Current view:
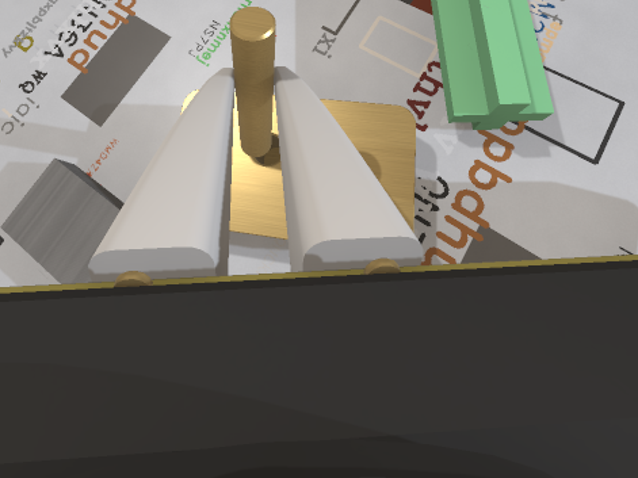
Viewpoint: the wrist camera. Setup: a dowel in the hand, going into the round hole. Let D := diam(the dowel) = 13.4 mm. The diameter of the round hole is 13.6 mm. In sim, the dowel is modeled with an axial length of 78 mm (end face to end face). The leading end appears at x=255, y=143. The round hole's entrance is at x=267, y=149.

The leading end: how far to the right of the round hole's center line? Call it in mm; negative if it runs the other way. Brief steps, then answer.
Leading end at x=255, y=143, round hole at x=267, y=149
Gap along the axis ≈ 4.5 mm
Pushed straight in, it lands at x=257, y=146
Its miss has a component of 10.0 px to the left
Scale that way ≈ 2.22 px/mm
Offset = 10.0 / 2.22 = 4.5 mm
=> -4.5

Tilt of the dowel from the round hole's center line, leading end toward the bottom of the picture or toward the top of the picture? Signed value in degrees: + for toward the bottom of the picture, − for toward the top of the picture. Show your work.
Leading end at x=255, y=143
50 mm back along its center line: x=254, y=77
If it were straight, that would be at x=225, y=109
The difference has a component of 32.3 px toward the top of the picture
At about 2.83 px/mm, that's 32.3 / 2.83 = 11.4 mm
Its back end leans asin(11.4 / 50) = 13° that way, so its leading end points toward the bottom of the picture
=> +13
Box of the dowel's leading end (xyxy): [242, 131, 269, 156]
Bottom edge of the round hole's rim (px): x=267, y=164
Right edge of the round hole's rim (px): x=283, y=148
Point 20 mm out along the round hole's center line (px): x=259, y=138
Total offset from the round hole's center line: 4.8 mm
